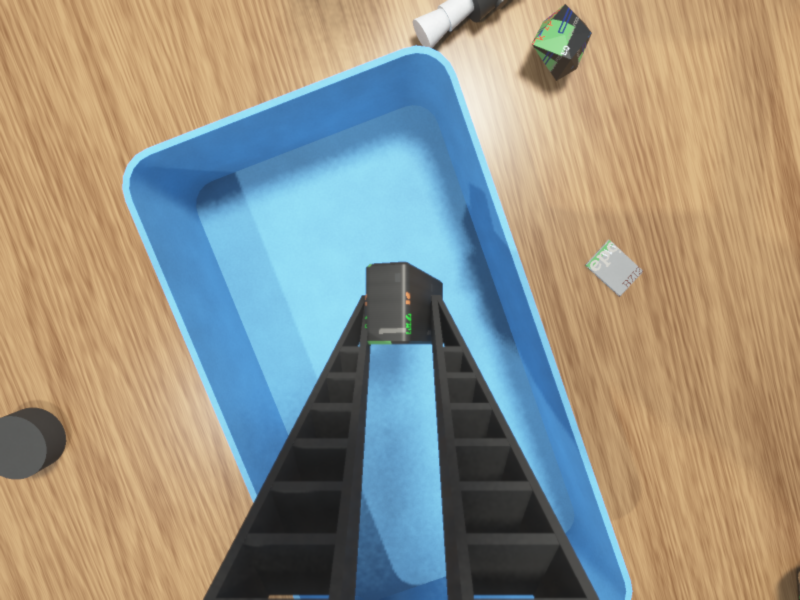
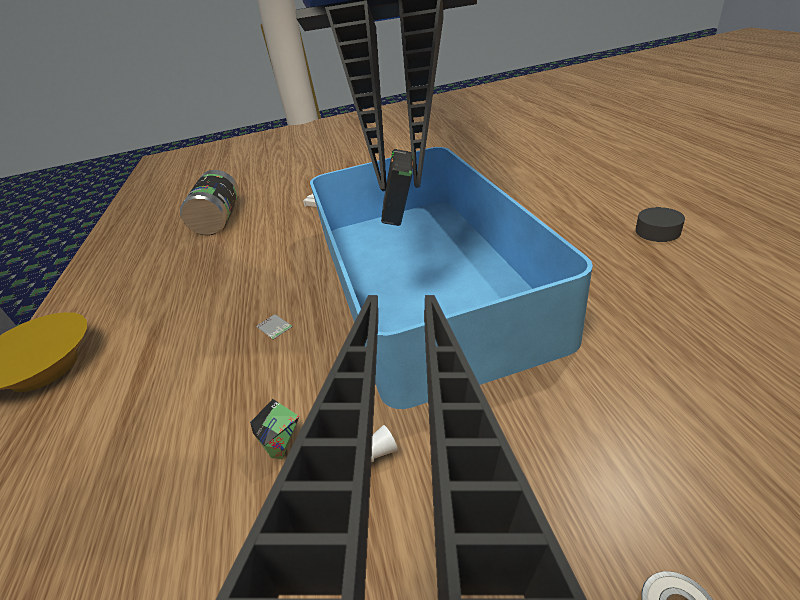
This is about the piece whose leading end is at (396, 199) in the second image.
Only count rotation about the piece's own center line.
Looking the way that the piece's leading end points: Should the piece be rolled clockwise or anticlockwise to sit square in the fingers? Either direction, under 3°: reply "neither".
clockwise
